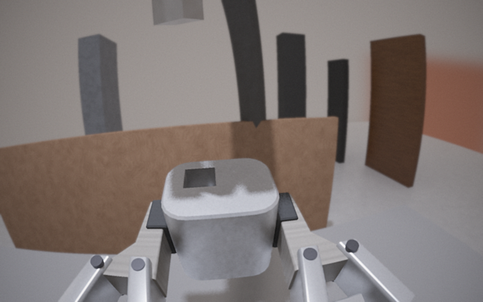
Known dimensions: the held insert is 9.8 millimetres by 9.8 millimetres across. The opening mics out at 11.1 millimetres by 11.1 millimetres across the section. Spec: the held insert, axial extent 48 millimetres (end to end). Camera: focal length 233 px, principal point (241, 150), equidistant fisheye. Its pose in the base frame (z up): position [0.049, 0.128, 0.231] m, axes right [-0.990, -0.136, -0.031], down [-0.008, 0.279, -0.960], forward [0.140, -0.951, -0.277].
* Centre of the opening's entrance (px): (199, 176)
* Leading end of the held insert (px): (179, 22)
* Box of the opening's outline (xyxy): [182, 166, 216, 187]
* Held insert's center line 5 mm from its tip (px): (177, 4)
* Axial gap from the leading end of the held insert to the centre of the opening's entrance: 50.6 mm
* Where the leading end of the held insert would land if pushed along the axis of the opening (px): (194, 177)
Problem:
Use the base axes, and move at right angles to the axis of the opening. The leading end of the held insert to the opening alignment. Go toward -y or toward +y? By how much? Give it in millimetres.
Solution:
0.9 mm -y
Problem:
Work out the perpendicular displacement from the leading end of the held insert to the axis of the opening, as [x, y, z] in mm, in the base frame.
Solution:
[-1.5, -0.9, 0.1]
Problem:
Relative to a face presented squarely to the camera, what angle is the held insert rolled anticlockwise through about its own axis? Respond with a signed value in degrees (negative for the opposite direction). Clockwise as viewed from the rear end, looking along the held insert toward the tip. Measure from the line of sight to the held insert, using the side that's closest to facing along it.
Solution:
-35.7
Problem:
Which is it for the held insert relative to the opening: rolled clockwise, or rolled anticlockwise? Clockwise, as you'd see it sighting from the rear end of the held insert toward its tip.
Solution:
Clockwise
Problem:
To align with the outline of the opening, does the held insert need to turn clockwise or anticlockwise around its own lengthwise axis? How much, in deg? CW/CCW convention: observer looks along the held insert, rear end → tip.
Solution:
28.9° anticlockwise
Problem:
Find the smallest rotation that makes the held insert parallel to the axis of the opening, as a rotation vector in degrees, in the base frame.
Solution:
[-4, -4, 1]
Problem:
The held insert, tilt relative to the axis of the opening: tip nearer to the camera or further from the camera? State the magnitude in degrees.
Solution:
5.1° nearer
